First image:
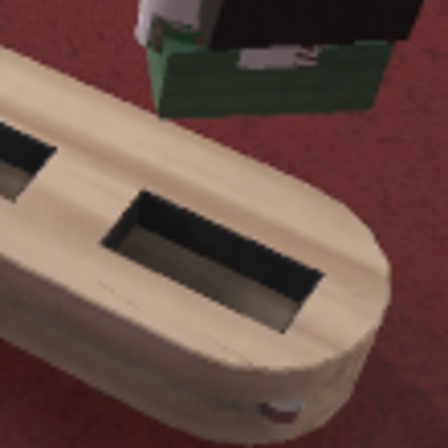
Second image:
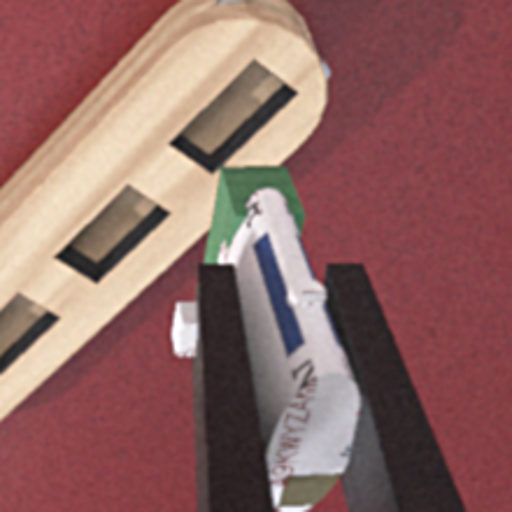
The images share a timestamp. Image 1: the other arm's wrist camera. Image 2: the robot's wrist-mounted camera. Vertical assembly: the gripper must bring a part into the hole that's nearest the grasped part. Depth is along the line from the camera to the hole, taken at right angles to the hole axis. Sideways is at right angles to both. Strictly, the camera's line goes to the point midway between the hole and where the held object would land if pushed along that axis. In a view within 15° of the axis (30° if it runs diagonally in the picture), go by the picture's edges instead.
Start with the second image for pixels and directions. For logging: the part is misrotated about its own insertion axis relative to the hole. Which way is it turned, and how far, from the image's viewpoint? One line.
counterclockwise 35 degrees
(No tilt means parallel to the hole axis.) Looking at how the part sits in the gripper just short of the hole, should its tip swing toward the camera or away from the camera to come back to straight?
Its tip should swing 5° away from the camera.
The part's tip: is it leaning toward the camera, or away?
toward
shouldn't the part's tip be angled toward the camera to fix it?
no
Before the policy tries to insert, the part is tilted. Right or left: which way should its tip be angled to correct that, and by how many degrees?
Right, 5 degrees
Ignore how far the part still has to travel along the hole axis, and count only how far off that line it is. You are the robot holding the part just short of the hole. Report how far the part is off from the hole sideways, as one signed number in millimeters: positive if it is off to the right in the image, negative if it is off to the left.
-1.8 mm
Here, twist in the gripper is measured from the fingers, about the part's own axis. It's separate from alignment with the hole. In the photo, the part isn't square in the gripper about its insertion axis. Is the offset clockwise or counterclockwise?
Clockwise
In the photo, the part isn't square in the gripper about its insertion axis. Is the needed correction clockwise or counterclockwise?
Counterclockwise
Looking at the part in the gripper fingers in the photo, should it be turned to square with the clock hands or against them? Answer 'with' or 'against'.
against
